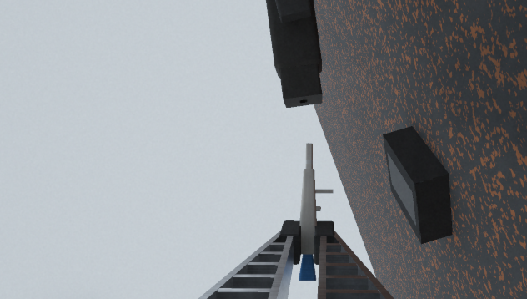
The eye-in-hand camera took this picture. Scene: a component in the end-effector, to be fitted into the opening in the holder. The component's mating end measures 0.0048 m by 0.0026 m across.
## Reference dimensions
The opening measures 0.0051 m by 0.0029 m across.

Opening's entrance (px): [303, 101]
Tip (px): [309, 144]
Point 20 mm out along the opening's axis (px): [310, 153]
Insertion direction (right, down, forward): [-0.13, -0.99, 0.04]
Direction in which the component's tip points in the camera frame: [0.01, -0.99, 0.15]
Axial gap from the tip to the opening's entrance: 0.0155 m
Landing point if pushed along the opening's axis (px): [304, 105]
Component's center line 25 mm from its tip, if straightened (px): [317, 207]

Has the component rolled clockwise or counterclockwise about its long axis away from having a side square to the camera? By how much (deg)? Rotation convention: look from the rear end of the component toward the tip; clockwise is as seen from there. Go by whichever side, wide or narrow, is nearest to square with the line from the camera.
Unclear from this view: probably between 19 deg clockwise and 19 deg counterclockwise. I'd look again from closer, or from another side.

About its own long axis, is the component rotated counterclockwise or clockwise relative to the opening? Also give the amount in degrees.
Hard to tell from this view: somewhere between 31 deg clockwise and 8 deg counterclockwise. A closer look or another angle would help.

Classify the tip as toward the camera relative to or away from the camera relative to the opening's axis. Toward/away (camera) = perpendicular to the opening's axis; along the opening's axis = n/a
Away

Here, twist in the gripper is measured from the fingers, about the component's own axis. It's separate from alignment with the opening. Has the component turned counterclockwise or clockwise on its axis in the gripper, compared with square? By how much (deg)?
Hard to tell from this view: probably between 10 deg clockwise and 28 deg counterclockwise. A closer look or another angle would help.

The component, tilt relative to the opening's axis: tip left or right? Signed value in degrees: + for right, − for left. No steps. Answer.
8

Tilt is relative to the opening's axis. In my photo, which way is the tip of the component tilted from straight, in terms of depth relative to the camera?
Away from the camera

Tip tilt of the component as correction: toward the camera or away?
As correction, the tip should be tilted 6° toward the camera.
